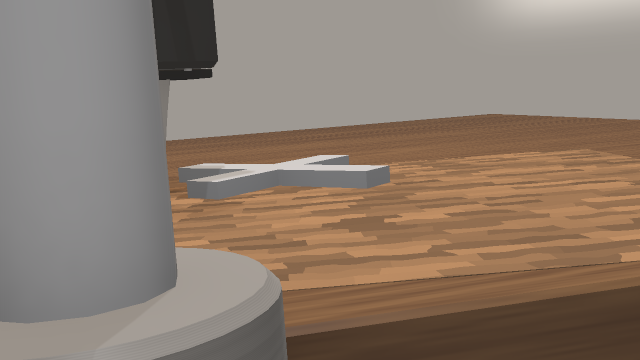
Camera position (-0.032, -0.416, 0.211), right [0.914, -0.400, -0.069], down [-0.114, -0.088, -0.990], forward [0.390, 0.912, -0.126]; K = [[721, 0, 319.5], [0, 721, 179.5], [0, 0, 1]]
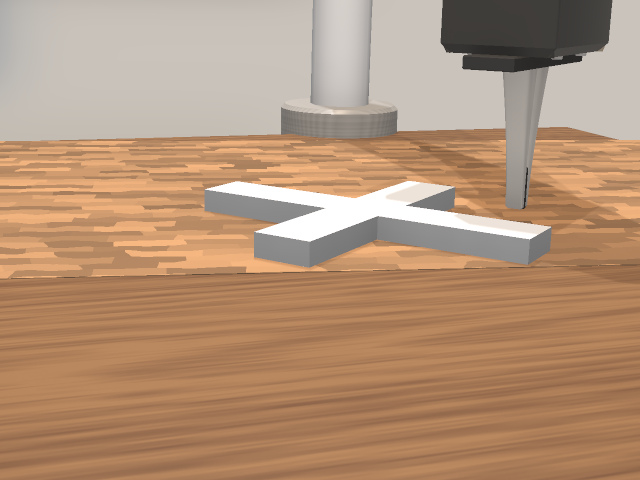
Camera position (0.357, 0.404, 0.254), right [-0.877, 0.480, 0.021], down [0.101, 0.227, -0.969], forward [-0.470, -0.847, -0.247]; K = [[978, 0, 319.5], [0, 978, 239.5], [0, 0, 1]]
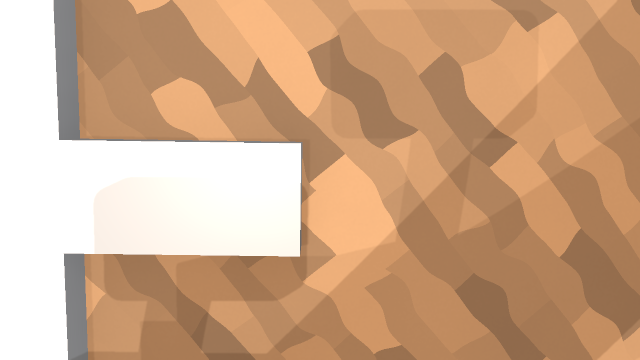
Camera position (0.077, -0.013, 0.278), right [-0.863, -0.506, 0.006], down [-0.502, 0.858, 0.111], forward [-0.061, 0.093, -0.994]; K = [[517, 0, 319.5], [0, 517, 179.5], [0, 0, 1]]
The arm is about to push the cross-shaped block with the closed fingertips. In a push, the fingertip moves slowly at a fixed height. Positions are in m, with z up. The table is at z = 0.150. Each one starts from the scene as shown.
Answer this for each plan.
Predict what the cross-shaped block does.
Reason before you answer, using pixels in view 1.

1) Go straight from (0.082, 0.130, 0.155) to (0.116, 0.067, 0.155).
Center of mass: (275, 174)
Path: (174, 172) to (242, 173)
The line of the push goes through the center of mass.
That leaves almost no lever to turn it.
Answer: It slides along with almost no turn.

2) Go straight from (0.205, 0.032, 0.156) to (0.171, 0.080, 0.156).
Center of mass: (275, 174)
Path: (377, 162) to (306, 162)
Looking along the push, its line passes 0.057 m right of the center of mass.
Pushing on the right turns it counterclockwise.
Answer: It slides, and turns counterclockwise by about 20° (seen from above).

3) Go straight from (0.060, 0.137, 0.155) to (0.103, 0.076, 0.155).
Center of mass: (275, 174)
Path: (143, 174) to (221, 175)
The line of the push goes through the center of mass.
That leaves almost no lever to turn it.
Answer: It slides along with almost no turn.

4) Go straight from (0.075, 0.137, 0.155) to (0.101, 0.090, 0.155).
Center of mass: (275, 174)
Path: (163, 171) to (213, 172)
The line of the push goes through the center of mass.
That leaves almost no lever to turn it.
Answer: It slides along with almost no turn.

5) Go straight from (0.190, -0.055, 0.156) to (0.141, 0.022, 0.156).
Center of mass: (275, 174)
Path: (425, 174) to (299, 173)
The line of the push goes through the center of mass.
That leaves almost no lever to turn it.
Answer: It slides along with almost no turn.
